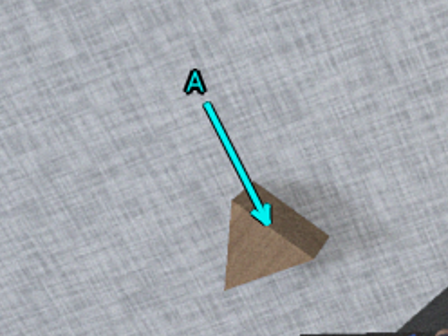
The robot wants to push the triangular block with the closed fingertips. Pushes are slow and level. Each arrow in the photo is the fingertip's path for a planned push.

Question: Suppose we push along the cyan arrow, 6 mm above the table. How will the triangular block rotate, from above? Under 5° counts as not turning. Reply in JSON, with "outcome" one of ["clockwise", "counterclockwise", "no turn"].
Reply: {"outcome": "no turn"}
